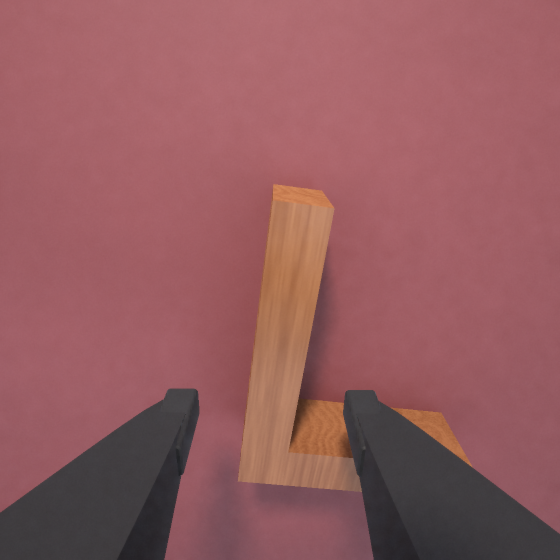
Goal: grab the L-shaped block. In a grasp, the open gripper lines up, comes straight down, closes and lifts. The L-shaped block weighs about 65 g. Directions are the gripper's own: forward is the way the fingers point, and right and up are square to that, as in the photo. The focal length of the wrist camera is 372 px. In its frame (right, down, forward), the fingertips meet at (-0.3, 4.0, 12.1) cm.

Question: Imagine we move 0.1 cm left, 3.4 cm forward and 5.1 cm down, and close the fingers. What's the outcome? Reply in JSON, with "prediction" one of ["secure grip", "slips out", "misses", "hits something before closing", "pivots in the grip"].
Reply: {"prediction": "hits something before closing"}
